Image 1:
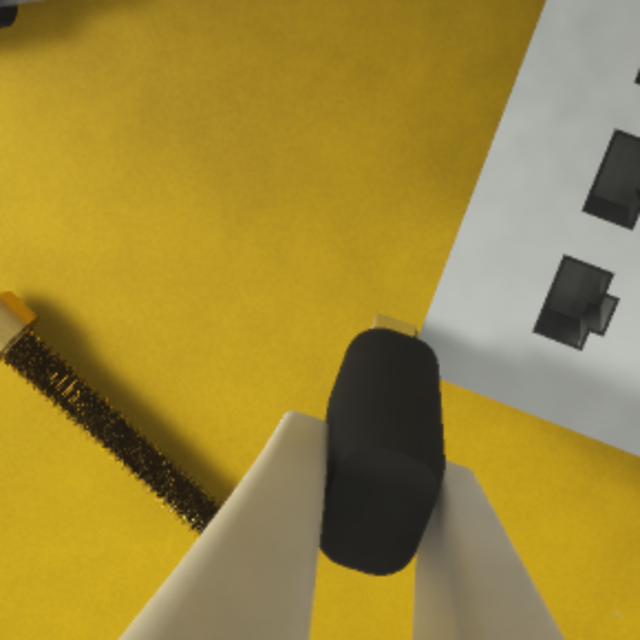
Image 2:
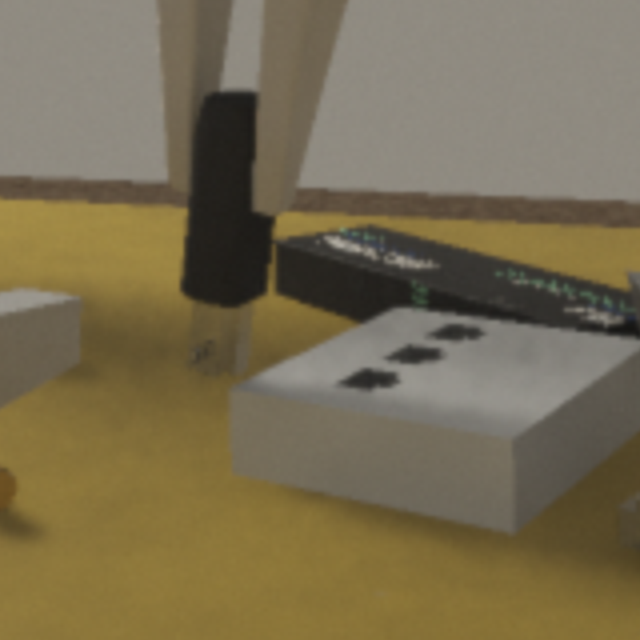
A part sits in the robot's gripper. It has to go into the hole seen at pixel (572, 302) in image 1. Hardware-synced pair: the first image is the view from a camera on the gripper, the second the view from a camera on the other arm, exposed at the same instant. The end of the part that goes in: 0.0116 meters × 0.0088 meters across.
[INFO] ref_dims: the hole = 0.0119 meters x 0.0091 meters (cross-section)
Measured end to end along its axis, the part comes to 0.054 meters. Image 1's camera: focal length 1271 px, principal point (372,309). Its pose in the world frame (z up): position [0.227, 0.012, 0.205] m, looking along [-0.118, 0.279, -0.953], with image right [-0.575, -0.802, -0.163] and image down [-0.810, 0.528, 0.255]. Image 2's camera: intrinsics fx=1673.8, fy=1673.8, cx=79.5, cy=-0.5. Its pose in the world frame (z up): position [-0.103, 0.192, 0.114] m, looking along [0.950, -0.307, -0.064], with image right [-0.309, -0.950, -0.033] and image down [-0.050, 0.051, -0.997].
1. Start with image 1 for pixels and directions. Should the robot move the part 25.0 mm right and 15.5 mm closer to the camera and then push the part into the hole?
Not yet. Swing the part's rear end 8° left, pivoting on its tip. Then make that move, and guide it straight in.
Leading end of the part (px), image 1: (384,352)
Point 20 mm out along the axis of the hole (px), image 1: (570,339)
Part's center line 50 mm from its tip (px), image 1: (377,496)
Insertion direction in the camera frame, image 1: [0.16, -0.26, 0.95]
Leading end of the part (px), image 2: (216,366)
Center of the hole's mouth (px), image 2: (367,379)
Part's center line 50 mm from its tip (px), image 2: (241,118)
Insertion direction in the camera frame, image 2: [0.03, 1.00, 0.06]
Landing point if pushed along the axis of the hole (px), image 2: (217,383)
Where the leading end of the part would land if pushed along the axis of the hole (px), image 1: (387,346)
